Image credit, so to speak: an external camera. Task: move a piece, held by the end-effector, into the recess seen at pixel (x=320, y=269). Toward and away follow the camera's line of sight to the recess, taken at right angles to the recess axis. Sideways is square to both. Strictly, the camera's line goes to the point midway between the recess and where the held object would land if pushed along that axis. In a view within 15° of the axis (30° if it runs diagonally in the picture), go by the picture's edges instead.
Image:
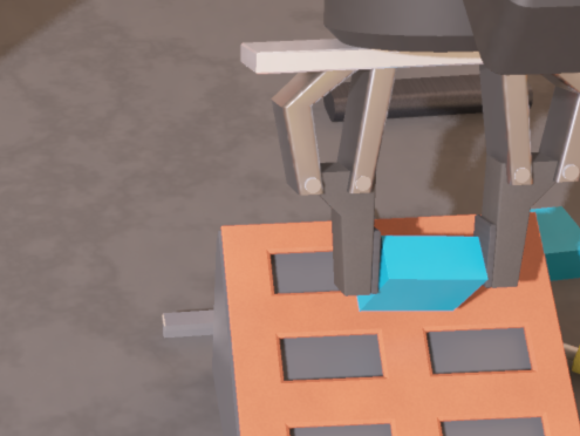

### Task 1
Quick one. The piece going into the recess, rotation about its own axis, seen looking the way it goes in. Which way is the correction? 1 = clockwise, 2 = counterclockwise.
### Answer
1

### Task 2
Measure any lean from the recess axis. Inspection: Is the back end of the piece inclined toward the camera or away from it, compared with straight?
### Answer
The back end is inclined 5° away from the camera.

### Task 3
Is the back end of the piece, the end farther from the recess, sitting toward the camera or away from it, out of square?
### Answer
Away from it

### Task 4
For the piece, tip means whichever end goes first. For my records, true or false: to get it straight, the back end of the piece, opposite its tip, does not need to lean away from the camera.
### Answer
True

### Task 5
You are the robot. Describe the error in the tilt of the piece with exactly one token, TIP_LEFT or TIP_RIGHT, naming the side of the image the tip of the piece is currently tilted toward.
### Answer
TIP_LEFT

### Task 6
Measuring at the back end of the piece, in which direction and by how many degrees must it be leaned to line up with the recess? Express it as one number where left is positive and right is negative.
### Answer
+9°

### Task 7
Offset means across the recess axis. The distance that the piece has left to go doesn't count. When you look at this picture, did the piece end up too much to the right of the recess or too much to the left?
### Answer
right

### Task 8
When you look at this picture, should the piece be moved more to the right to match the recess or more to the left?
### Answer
left

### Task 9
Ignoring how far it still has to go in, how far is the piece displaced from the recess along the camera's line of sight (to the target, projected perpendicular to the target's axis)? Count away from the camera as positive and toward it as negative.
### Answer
-1.8 mm
